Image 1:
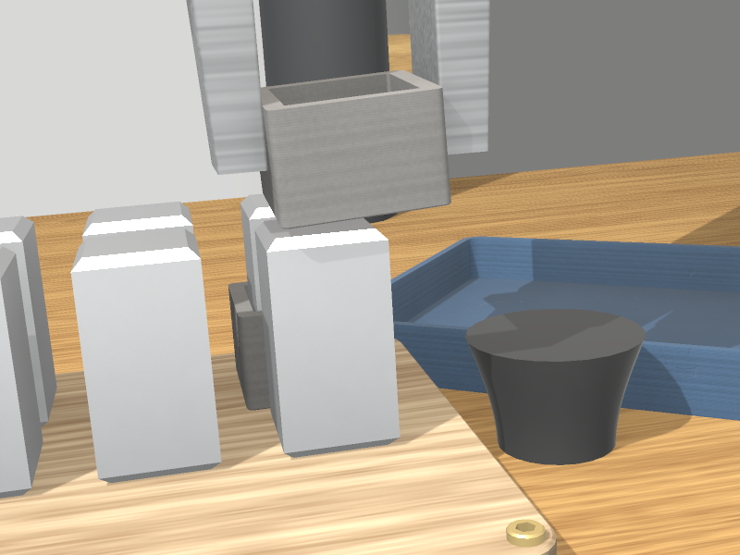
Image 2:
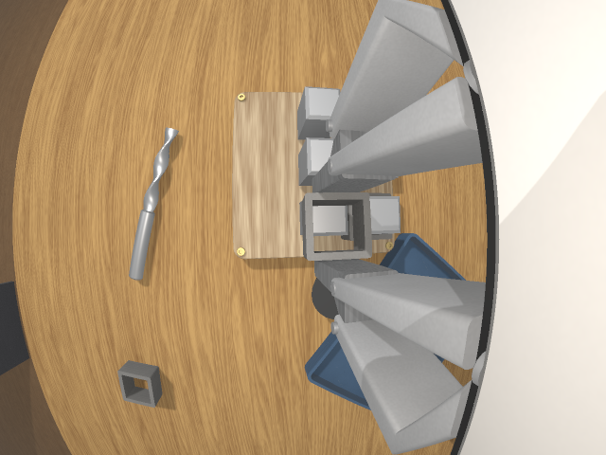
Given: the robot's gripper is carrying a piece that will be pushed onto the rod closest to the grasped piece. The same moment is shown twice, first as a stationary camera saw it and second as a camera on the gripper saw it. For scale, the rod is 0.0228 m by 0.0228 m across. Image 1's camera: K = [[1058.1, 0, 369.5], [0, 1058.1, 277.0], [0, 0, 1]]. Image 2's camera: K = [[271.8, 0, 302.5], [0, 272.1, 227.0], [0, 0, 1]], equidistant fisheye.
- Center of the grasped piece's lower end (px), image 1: [352, 198]
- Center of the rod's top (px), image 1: [317, 224]
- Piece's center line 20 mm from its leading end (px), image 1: [341, 95]
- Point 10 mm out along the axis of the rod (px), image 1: [314, 173]
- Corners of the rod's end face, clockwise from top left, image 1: [264, 220], [356, 211], [375, 228], [275, 238]
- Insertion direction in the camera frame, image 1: [0.06, 0.97, 0.24]
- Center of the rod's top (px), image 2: [329, 215]
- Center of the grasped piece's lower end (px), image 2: [331, 228]
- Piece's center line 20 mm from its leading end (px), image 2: [338, 225]
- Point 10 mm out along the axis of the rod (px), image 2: [333, 214]
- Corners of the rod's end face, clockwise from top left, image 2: [312, 199], [344, 198], [345, 231], [313, 232]
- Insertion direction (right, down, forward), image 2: [-0.14, 0.00, 0.99]
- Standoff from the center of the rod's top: 0.45 cm
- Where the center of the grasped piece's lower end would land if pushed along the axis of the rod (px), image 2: [329, 228]
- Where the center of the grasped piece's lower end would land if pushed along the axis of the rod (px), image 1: [353, 221]

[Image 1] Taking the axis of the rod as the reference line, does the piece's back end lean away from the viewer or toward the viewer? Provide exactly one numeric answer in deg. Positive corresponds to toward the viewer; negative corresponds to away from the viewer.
4.1

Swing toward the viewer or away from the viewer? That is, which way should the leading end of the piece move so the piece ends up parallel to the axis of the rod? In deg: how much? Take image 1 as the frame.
Toward, 4.1 degrees

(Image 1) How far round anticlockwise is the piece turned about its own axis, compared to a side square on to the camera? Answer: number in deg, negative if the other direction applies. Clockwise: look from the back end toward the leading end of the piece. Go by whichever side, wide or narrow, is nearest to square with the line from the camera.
9.6

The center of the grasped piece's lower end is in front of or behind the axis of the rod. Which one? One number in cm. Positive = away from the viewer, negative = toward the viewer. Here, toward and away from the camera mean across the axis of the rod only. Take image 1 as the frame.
0.09

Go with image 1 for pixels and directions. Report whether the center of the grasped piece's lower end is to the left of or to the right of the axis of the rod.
Right

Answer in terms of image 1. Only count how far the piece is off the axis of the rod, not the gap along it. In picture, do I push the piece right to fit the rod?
No
